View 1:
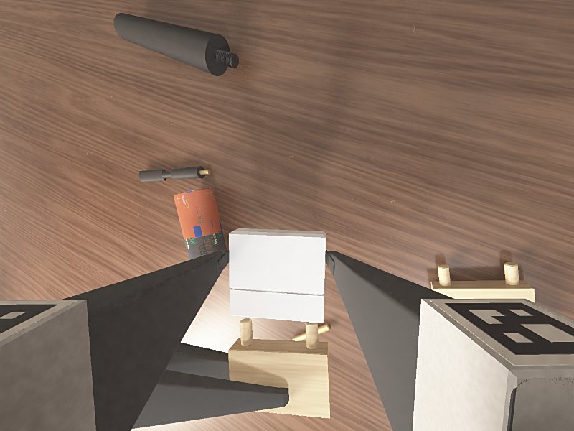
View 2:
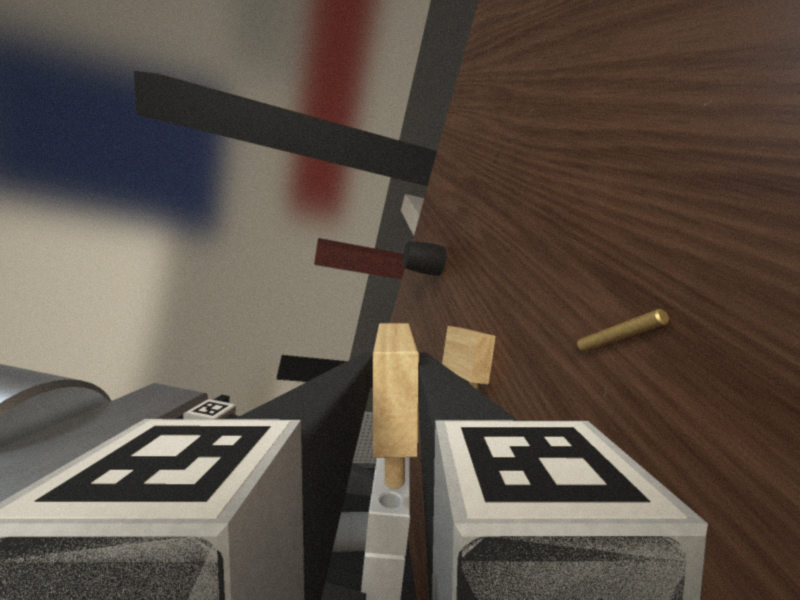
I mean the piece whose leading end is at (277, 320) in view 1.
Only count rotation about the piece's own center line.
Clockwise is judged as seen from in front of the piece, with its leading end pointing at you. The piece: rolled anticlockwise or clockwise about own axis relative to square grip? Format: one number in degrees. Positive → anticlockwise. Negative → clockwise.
-3
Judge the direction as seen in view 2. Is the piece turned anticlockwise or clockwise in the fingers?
Anticlockwise
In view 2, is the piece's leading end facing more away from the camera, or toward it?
Away
